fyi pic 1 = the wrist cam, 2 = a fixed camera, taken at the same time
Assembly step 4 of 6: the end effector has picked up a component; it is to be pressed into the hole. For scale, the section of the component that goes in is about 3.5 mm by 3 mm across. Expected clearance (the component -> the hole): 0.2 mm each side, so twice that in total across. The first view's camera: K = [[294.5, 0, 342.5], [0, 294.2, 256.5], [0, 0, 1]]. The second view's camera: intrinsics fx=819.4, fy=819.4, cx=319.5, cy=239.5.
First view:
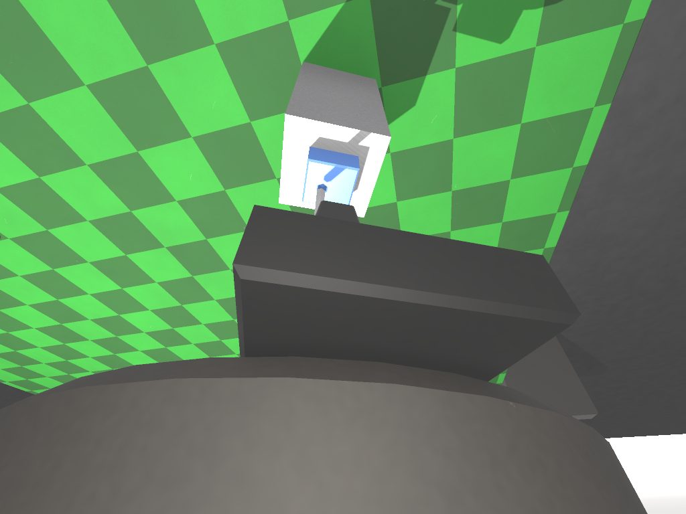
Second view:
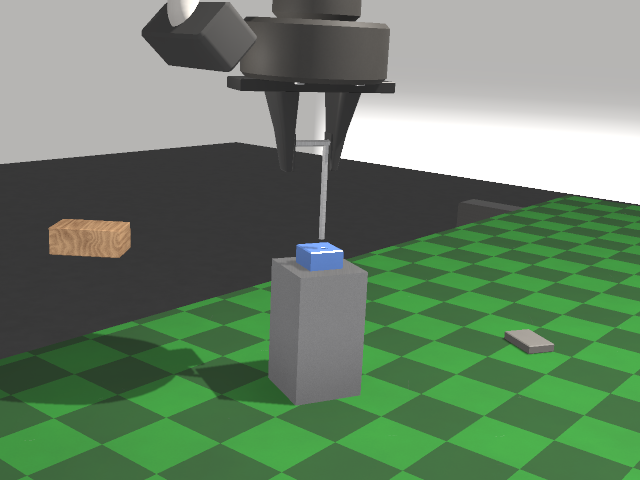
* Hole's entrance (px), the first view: (322, 188)
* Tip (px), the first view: (320, 191)
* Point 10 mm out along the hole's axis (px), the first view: (321, 203)
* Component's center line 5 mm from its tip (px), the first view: (320, 199)
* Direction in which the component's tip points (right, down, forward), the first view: [0.00, -0.72, 0.69]
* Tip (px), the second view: (321, 238)
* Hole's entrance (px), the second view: (324, 248)
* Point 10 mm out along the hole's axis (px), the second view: (324, 230)
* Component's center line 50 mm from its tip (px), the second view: (325, 148)
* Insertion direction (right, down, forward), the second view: [-0.04, 0.97, 0.24]
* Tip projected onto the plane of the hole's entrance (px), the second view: (321, 248)
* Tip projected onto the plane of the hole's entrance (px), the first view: (321, 183)

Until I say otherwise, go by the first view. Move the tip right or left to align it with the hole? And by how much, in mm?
0 mm

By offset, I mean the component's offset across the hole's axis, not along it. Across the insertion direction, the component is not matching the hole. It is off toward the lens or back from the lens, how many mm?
Toward the lens, 2 mm.

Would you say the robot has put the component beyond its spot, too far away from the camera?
No

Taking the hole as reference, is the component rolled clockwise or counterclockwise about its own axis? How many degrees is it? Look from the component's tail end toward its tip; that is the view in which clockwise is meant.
Can't tell exactly from this view: somewhere between 28° clockwise and 4° counterclockwise. I'd look again from closer, or from another side.
